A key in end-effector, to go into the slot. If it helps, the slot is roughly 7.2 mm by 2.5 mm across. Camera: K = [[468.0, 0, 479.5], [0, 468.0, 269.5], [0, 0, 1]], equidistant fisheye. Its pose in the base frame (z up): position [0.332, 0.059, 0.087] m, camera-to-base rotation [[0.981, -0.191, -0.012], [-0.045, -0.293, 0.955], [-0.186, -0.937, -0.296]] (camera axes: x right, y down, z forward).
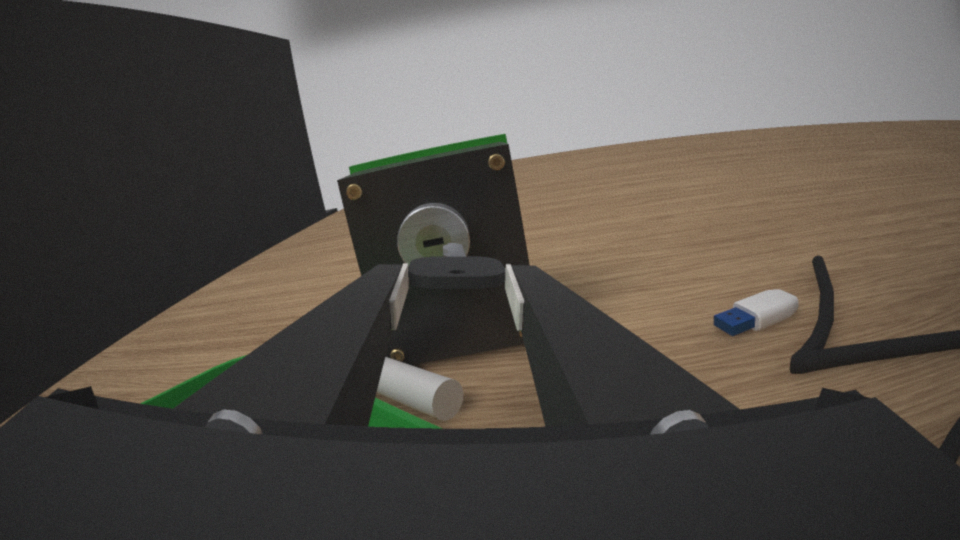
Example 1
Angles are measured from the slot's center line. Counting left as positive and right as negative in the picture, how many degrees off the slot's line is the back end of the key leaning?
-3°
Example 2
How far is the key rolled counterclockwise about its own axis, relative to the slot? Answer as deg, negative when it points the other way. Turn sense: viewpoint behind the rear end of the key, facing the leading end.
-12
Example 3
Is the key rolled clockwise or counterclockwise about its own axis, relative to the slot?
clockwise
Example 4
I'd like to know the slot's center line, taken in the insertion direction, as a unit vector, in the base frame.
[0.00, 1.00, 0.00]
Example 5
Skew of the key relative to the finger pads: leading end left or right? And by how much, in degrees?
left, 3°
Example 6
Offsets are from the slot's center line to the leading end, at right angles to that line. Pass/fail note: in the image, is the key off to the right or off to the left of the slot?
Off to the right
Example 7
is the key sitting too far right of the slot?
yes
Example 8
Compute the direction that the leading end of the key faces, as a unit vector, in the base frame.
[-0.06, 1.00, -0.06]
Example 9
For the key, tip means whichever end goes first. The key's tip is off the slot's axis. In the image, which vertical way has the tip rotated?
Down
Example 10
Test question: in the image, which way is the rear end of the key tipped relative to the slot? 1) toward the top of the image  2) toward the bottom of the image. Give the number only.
1
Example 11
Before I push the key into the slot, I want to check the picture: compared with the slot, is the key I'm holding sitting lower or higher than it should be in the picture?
higher
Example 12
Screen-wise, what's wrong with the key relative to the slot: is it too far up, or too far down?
It's too far up on the screen.
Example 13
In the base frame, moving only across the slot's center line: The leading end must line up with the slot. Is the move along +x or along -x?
-x
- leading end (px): (451, 245)
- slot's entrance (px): (433, 242)
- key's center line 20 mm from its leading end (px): (453, 257)
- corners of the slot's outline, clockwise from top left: (422, 241), (442, 236), (444, 243), (423, 247)
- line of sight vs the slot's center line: 14°
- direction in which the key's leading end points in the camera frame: [-0.09, -0.22, 0.97]
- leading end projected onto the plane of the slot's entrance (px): (451, 239)
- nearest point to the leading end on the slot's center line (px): (431, 248)
